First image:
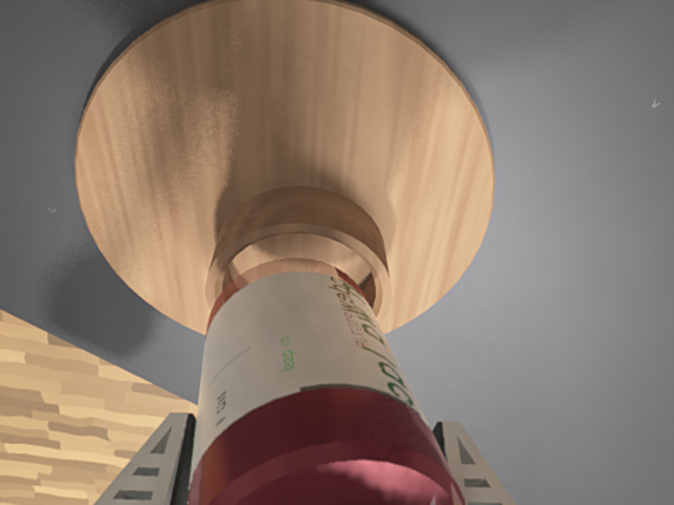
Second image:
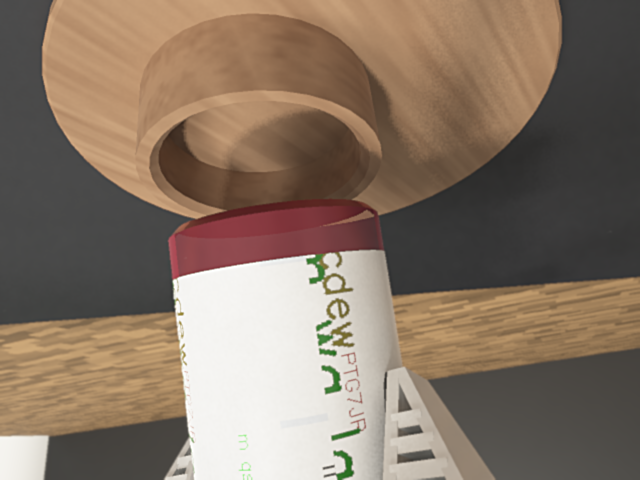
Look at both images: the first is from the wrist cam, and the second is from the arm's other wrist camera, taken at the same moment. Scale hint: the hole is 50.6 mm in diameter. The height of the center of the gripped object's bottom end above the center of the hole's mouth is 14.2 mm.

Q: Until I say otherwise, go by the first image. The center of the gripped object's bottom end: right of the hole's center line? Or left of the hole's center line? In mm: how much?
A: Left, 2.1 mm
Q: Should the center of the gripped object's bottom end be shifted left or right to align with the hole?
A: Right
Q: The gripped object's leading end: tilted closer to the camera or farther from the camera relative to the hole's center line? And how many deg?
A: Farther, 16°
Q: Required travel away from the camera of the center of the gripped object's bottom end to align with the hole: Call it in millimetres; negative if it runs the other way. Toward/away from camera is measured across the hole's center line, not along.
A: 0.7
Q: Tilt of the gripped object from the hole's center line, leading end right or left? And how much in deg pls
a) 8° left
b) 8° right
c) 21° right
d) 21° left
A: a
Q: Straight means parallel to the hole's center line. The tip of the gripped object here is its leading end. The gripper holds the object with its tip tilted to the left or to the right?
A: The tip is tilted to the left.
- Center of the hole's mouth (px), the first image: (299, 299)
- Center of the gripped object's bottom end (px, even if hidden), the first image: (290, 329)
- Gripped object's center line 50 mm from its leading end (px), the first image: (313, 453)
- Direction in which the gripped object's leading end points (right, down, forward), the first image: [-0.18, -0.39, 0.90]
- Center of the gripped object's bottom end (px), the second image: (274, 221)
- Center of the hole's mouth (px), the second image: (263, 173)
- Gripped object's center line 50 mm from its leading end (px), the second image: (303, 434)
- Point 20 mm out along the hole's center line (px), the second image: (267, 245)
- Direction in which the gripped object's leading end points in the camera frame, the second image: [-0.14, -0.98, 0.11]
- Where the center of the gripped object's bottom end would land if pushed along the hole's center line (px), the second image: (271, 171)
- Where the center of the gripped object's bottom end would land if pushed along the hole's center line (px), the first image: (293, 297)
